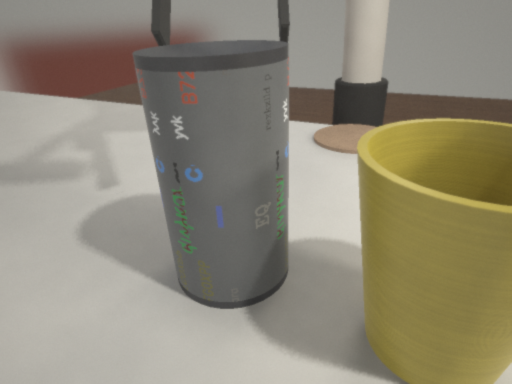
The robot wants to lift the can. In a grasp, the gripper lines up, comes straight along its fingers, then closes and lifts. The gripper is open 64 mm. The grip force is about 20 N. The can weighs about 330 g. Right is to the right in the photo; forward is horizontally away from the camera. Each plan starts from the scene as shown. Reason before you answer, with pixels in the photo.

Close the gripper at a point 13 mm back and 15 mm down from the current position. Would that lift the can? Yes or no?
Open fingertips: [164, 76] and [282, 71]
Their height above the table: 106 mm
Way in: clear.
The fingers overlap it by 11 mm from their tips.
They meet a corner or a slope.
That's too steep for friction to hold.
Answer: No

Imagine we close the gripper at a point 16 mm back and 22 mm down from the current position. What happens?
Open fingertips: [164, 90] and [282, 85]
Their height above the table: 99 mm
Way in: clear.
The fingers overlap it by 16 mm from their tips.
They meet a corner or a slope.
That's too steep for friction to hold.
Answer: It slips out as the fingers close.
